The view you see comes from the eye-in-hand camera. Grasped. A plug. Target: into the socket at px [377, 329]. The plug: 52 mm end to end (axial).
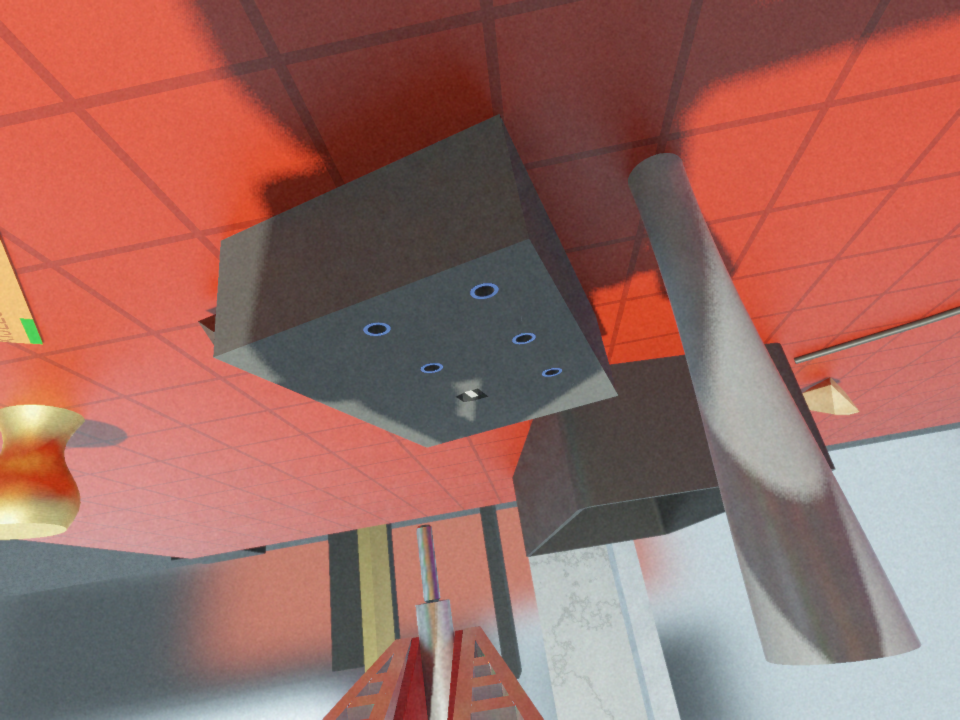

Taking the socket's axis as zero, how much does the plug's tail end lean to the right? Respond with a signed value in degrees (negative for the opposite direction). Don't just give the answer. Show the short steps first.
Tip at [423, 525]
30 mm back along its center line: [439, 657]
If it were straight, that would be at [437, 658]
The difference has a component of 1.9 px to the right
At about 4.35 px/mm, that's 1.9 / 4.35 = 0.4 mm
Its tail end leans asin(0.4 / 30) = 1° that way, so its tip points to the left
Answer: 1
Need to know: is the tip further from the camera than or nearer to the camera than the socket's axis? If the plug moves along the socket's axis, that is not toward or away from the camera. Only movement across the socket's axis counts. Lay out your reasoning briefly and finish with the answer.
Tip at [423, 525], socket at [377, 329]
Gap along the axis ≈ 37.6 mm
Pushed straight in, it lands at [409, 389]
Its miss has a component of 62.0 px further from the camera
Scale that way ≈ 1.7 px/mm
Offset = 62.0 / 1.7 = 36.5 mm
Answer: Further
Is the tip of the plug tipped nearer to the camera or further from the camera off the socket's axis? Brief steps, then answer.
If it were straight, the plug would be seen about 81° from end-on
It's seen about 85° from end-on
Its tail end leans 85 - 81 = 4° further from the camera, so its tip points nearer to the camera
Answer: Nearer
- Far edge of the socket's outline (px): [377, 333]
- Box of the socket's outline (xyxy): [367, 324, 386, 333]
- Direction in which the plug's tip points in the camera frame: [-0.16, -0.92, 0.36]
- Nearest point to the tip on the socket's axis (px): [390, 500]
